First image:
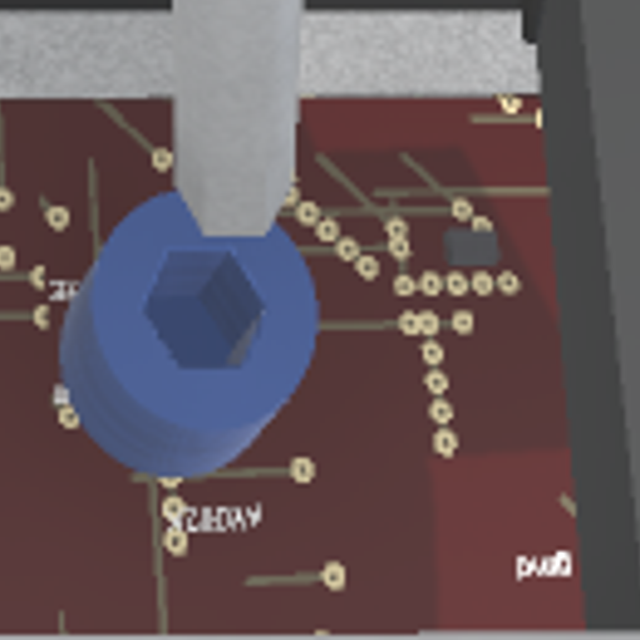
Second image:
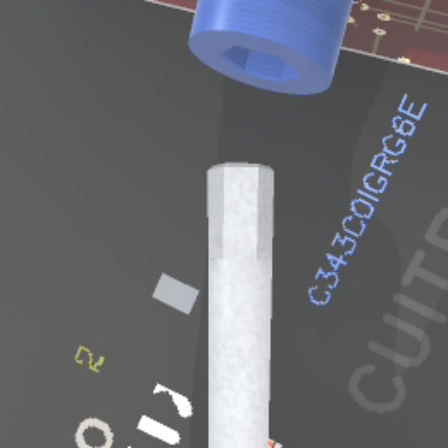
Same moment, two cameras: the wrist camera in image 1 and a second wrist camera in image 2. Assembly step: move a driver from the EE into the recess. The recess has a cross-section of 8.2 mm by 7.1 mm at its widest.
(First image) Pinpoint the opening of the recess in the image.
(205, 306)
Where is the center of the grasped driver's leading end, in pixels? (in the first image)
(234, 188)
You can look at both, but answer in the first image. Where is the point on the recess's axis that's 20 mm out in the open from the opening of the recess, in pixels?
(289, 189)
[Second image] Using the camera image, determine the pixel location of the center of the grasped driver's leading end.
(241, 166)
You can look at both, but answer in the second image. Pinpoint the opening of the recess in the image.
(259, 65)
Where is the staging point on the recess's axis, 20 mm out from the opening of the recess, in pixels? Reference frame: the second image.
(211, 260)
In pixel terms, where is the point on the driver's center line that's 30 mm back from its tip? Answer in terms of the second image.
(238, 426)
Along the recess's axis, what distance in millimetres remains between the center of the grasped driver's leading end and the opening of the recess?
9.3 mm
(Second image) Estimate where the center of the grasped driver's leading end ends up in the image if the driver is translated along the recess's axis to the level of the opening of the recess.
(263, 78)
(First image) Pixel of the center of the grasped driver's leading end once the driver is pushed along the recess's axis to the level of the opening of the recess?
(198, 242)
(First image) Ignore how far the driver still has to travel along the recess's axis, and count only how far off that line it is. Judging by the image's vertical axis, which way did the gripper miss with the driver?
Up
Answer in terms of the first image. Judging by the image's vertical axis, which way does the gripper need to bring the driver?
Down
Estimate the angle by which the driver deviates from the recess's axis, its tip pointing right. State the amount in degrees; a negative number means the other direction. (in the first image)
14
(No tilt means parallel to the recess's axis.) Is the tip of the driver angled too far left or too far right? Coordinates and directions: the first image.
Too far right
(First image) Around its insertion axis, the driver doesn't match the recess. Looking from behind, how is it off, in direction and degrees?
Clockwise by 7°
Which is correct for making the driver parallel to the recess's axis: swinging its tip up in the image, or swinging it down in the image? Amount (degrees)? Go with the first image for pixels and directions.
up, 3 degrees
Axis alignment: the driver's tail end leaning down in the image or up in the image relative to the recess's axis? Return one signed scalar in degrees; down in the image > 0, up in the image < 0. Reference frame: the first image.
-3
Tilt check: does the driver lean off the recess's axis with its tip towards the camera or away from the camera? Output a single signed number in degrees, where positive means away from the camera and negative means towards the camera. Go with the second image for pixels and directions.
-2
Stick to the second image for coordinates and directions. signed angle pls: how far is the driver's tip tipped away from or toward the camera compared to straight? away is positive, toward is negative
-2°
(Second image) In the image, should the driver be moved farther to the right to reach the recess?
No
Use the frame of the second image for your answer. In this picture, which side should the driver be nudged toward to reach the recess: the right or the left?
It should be nudged toward the left.
